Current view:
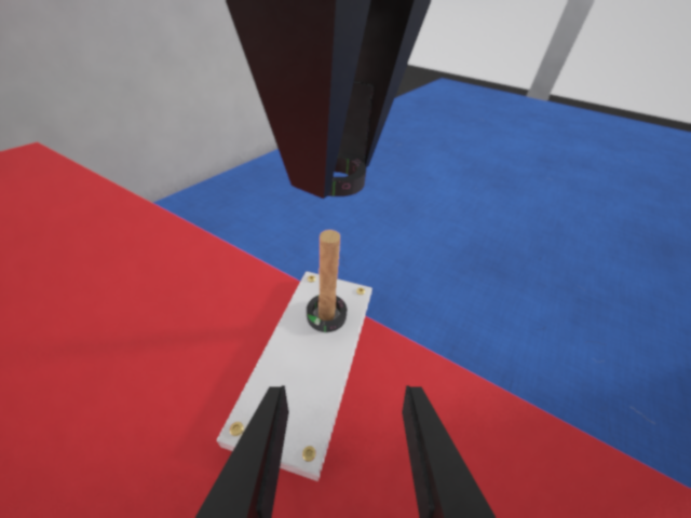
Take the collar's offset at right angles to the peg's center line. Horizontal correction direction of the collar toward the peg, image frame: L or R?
L

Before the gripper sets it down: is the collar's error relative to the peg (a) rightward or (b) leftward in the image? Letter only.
a

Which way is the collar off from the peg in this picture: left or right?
right

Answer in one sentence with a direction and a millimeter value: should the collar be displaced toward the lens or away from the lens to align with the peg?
It should be displaced 1.6 mm toward the lens.

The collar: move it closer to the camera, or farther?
Closer

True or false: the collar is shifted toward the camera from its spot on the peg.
False
